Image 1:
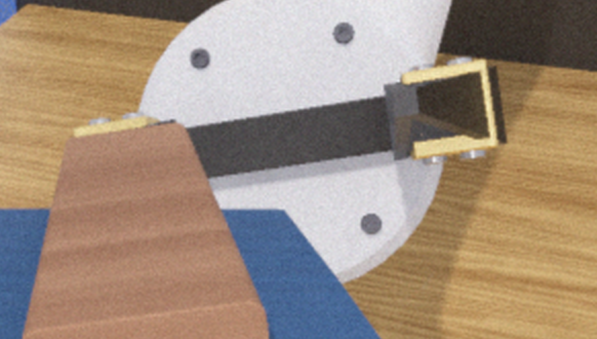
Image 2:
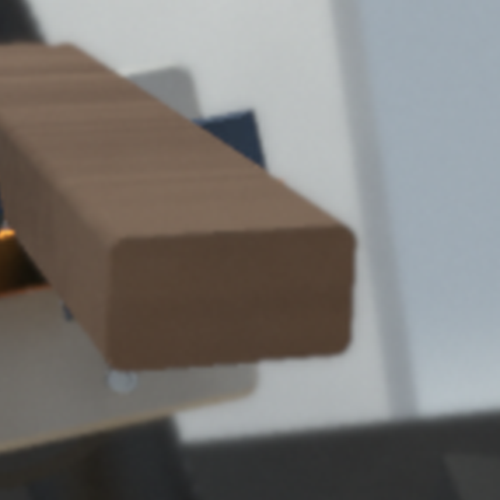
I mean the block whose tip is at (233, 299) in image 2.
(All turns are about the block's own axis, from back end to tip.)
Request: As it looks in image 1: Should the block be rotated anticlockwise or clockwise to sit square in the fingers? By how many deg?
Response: clockwise, 8°
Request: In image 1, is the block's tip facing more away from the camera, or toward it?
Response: away
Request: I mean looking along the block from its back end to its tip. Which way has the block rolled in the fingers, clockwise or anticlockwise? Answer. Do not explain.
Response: anticlockwise
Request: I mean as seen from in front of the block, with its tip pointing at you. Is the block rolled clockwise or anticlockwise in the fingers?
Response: clockwise
